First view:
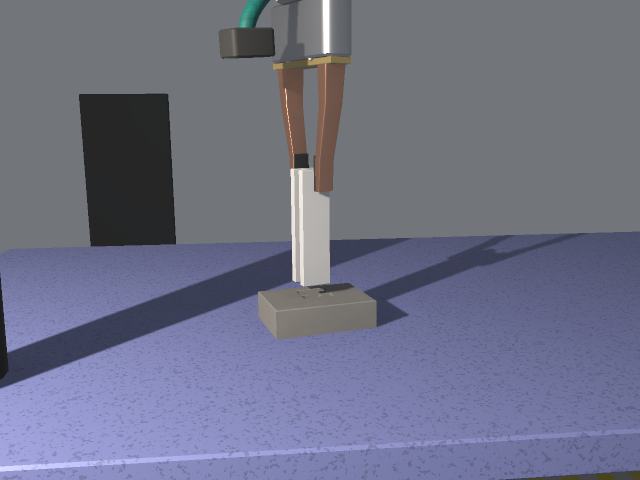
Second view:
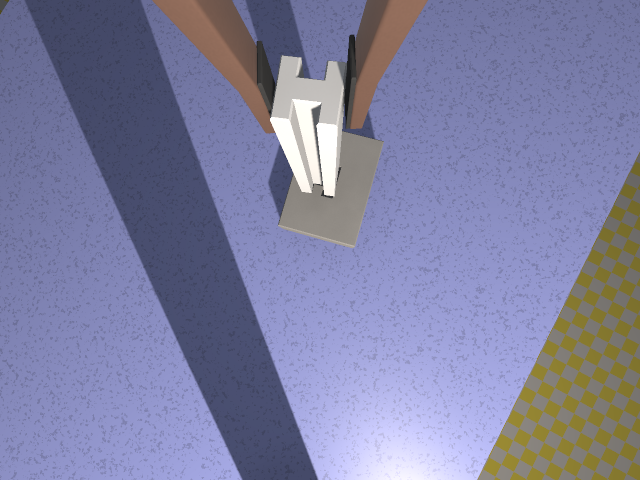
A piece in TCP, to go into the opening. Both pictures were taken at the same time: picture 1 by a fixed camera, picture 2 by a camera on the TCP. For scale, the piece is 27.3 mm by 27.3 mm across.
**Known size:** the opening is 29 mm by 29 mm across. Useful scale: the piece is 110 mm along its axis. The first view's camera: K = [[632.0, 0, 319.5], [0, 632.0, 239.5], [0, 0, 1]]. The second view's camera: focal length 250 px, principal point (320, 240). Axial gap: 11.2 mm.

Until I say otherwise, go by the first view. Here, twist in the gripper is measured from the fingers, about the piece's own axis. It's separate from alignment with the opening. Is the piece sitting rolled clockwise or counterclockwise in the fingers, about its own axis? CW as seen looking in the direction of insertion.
clockwise

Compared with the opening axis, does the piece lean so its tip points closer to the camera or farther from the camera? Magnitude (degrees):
0 degrees

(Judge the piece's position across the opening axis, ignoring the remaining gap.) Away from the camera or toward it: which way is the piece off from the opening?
toward

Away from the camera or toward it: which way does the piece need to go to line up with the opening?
away

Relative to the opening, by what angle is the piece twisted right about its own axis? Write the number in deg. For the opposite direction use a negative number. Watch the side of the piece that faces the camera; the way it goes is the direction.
7

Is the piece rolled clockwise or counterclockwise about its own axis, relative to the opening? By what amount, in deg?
counterclockwise, 7 degrees
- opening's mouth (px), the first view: (314, 292)
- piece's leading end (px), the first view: (311, 282)
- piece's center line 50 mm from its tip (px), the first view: (310, 231)
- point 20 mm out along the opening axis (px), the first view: (313, 272)
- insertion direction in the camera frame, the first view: [0.01, 0.98, 0.19]
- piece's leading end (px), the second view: (320, 178)
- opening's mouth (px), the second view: (320, 178)
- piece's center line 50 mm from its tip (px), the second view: (317, 153)
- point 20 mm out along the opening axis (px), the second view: (319, 170)
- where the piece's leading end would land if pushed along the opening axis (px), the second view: (321, 182)
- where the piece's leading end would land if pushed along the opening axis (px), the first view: (311, 293)
